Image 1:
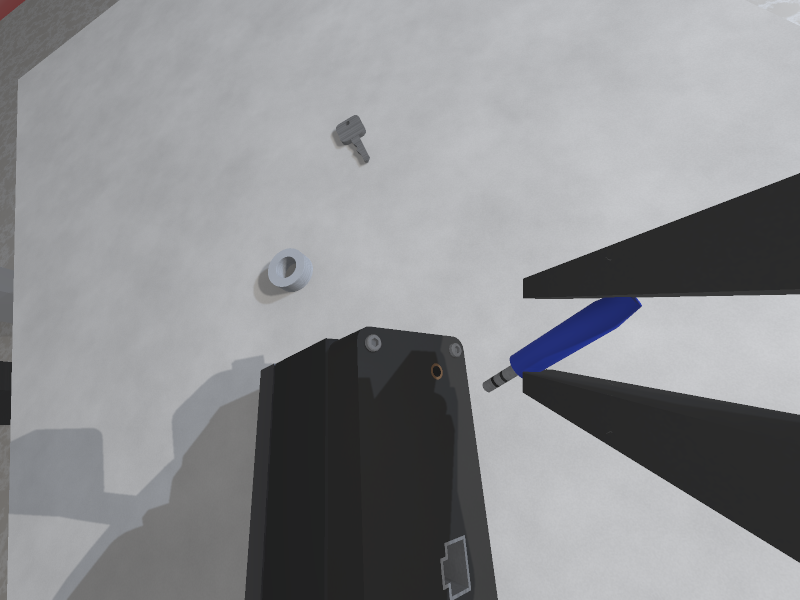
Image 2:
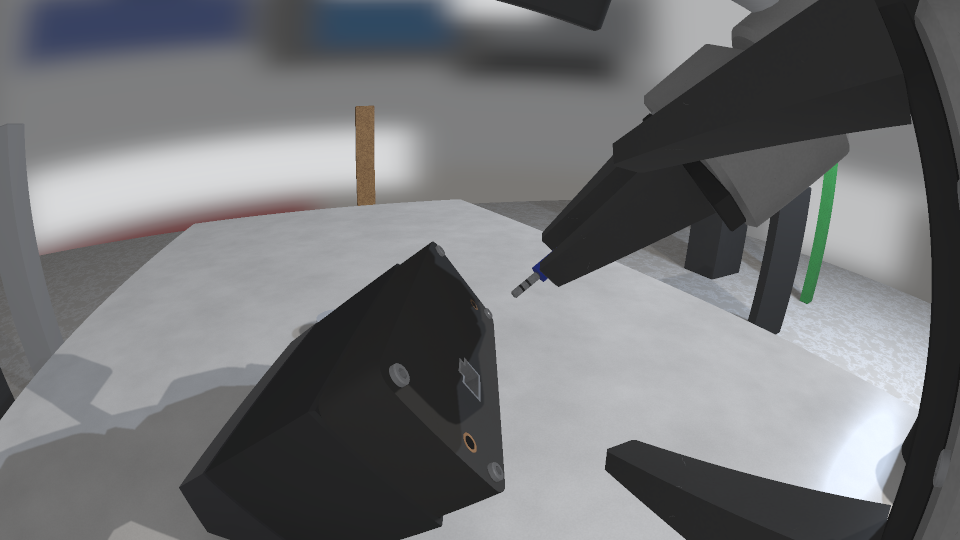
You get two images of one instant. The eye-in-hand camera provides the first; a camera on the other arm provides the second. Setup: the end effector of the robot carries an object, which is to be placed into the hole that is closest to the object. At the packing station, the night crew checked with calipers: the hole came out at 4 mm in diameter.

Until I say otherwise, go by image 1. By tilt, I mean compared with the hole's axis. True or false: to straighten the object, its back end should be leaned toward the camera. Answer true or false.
true
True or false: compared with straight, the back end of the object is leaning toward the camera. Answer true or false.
false
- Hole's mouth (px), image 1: [436, 371]
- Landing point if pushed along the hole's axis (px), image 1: [445, 393]
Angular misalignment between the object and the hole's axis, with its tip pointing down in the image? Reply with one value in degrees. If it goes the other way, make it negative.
+18
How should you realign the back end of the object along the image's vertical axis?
Tilt it down
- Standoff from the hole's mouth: 18 mm
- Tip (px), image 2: [513, 295]
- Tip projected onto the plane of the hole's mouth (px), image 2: [478, 317]
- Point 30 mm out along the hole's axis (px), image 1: [507, 356]
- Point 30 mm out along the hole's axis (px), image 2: [530, 267]
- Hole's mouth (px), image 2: [474, 304]
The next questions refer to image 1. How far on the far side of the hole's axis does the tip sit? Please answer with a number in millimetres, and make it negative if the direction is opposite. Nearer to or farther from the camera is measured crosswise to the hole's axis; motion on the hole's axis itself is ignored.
+2
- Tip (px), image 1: [485, 387]
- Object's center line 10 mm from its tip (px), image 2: [531, 280]
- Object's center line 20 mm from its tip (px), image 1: [536, 357]
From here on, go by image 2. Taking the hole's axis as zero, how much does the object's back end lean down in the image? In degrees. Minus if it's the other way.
-6
